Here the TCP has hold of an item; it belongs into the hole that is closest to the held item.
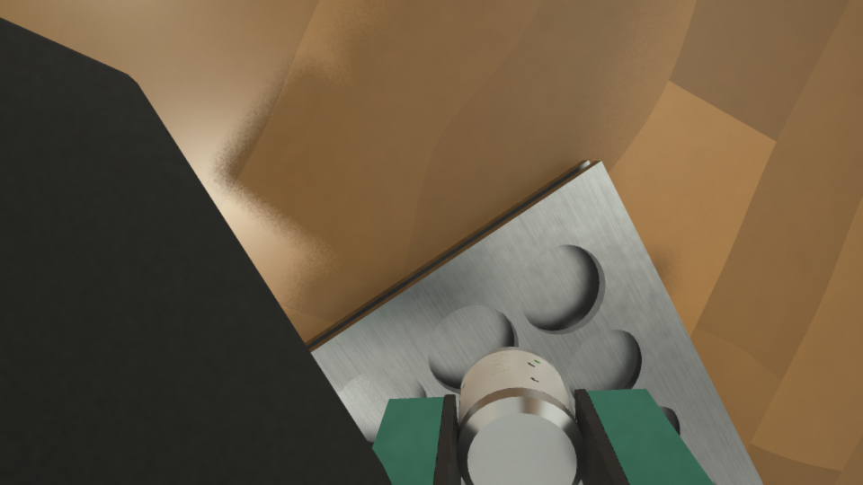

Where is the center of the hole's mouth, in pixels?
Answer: (474, 350)
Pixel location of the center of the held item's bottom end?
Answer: (511, 391)
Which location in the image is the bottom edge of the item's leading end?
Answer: (510, 429)
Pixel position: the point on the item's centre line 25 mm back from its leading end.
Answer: (520, 457)
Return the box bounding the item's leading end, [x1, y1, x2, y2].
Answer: [469, 352, 553, 429]
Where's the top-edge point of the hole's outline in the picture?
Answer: (474, 305)
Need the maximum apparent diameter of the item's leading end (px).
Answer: 84 px
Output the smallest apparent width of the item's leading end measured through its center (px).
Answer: 77 px
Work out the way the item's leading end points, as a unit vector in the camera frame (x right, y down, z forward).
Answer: [0.08, -0.18, 0.98]
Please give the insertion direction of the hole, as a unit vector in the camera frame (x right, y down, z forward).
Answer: [-0.20, -0.17, 0.96]
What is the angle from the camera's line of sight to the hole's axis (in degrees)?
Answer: 27.3 degrees
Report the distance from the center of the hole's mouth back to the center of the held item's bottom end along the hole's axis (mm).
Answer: 36.5 mm
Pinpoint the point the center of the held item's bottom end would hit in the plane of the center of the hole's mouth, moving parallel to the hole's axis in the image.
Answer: (466, 334)
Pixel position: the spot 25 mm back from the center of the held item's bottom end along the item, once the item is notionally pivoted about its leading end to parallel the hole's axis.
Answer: (561, 455)
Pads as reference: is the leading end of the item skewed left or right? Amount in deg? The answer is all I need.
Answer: 0.0 degrees
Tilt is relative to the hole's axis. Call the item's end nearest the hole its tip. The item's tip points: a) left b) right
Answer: b
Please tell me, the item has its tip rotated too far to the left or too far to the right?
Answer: Too far to the right.
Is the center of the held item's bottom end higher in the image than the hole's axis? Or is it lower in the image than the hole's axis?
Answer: Higher
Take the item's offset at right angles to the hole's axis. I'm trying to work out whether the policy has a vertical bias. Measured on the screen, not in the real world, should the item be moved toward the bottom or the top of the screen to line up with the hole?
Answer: Bottom
